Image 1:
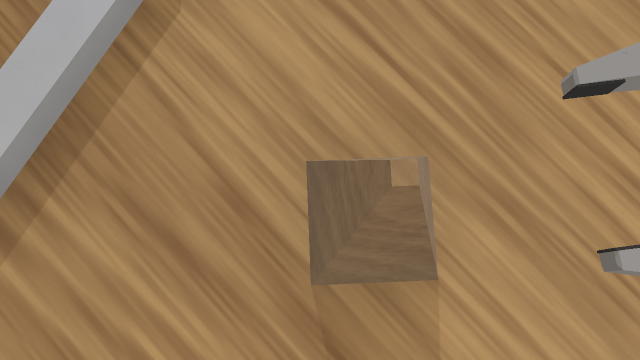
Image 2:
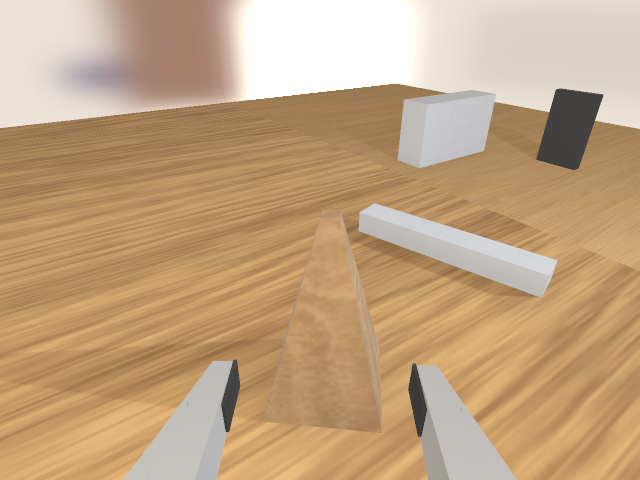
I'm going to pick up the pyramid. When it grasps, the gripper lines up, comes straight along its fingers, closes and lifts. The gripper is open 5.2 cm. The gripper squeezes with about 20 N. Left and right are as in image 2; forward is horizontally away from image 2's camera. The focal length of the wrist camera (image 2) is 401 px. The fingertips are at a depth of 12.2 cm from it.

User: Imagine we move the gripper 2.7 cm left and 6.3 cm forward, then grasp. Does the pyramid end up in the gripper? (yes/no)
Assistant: no
